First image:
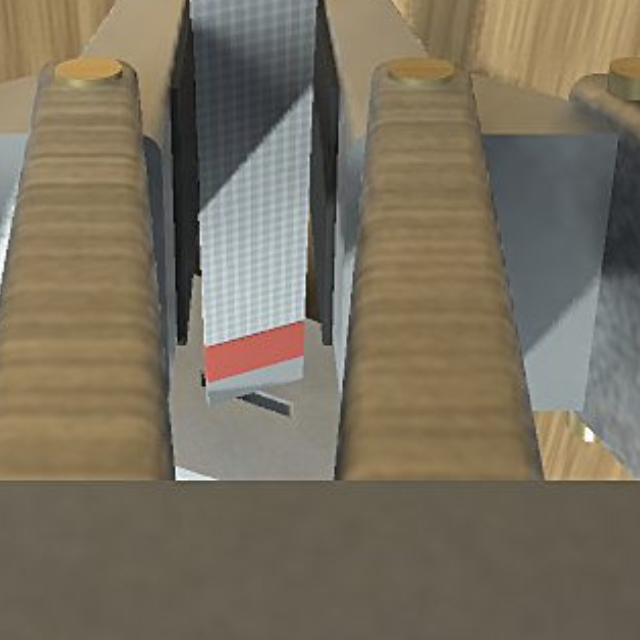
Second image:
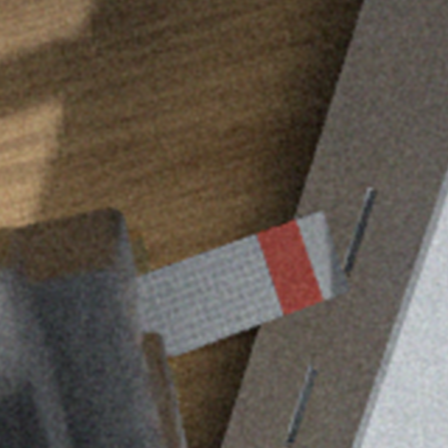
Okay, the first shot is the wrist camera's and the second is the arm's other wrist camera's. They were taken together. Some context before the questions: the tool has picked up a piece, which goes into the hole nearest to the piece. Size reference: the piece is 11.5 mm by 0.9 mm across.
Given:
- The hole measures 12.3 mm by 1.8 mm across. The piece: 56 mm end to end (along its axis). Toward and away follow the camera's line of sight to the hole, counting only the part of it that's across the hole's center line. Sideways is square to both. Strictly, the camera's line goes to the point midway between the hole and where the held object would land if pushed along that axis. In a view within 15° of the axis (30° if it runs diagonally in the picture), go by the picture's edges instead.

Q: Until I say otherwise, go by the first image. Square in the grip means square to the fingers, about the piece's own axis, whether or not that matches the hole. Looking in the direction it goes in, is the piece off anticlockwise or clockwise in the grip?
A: anticlockwise

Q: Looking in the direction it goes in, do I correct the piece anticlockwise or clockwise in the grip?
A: clockwise

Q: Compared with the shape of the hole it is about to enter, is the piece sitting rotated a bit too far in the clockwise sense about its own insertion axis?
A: No

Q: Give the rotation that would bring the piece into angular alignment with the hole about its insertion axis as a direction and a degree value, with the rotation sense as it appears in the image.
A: clockwise 20 deg

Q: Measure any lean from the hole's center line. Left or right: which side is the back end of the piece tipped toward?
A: Left

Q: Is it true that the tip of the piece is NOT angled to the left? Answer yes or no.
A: yes

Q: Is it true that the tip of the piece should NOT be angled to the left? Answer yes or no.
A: no

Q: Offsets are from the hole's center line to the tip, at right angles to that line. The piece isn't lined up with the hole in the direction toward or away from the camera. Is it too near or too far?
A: Too near

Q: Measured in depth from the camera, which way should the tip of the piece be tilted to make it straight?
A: Toward the camera

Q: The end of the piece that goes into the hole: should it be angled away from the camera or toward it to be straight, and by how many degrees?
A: Toward the camera, 17°
